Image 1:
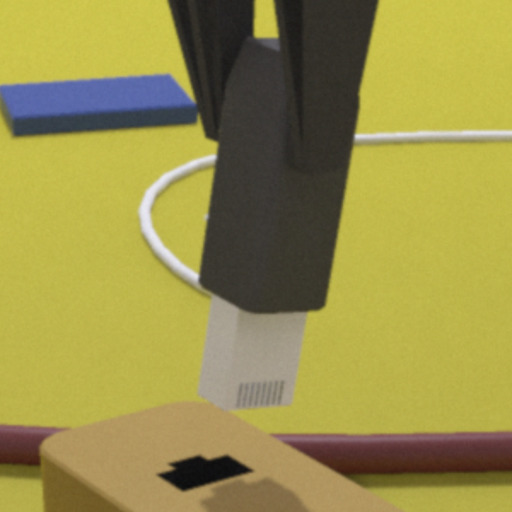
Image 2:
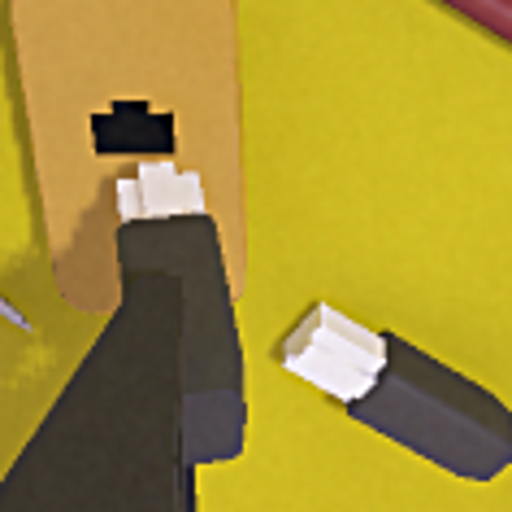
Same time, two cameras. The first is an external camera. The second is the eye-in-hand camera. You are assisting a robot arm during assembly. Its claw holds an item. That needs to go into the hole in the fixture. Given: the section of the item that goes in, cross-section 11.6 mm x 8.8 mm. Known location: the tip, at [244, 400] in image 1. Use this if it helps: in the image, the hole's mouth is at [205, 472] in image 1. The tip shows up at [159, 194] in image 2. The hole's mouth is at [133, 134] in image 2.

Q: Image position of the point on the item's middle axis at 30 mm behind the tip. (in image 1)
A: [278, 189]
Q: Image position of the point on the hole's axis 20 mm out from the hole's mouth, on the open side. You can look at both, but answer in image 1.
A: [203, 340]
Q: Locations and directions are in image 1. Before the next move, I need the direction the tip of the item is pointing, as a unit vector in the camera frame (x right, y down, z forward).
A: [-0.13, 0.91, 0.39]
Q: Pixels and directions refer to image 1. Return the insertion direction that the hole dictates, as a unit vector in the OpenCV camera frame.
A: [0.03, 0.89, 0.45]
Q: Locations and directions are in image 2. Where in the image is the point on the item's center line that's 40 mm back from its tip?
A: [187, 379]
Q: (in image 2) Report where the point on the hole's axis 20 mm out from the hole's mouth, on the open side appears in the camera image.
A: [120, 208]
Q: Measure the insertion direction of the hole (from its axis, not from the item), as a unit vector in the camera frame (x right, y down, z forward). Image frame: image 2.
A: [-0.05, -0.63, 0.78]
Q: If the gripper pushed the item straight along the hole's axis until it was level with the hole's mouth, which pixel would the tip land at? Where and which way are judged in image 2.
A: [164, 153]
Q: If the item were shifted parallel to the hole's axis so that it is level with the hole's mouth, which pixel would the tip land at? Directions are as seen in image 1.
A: [244, 473]
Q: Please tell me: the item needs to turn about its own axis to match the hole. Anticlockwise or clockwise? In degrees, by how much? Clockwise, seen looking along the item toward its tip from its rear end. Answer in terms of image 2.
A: 0.0 degrees
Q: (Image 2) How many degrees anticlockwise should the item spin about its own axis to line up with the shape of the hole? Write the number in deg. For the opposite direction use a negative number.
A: 0.0
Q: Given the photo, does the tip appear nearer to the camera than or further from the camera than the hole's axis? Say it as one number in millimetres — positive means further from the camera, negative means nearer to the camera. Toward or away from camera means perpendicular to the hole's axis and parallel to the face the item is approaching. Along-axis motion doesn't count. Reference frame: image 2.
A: 2
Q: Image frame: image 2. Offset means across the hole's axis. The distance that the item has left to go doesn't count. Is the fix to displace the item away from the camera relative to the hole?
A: No
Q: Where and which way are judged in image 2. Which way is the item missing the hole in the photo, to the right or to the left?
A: It's missing it to the right.
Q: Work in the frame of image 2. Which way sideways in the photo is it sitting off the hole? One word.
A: right
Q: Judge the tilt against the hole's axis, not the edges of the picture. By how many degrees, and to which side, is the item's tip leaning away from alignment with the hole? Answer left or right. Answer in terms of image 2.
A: 9.5 degrees, left
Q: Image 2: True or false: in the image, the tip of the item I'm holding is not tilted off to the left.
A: False
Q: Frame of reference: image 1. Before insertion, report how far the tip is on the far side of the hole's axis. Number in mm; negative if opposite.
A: 0
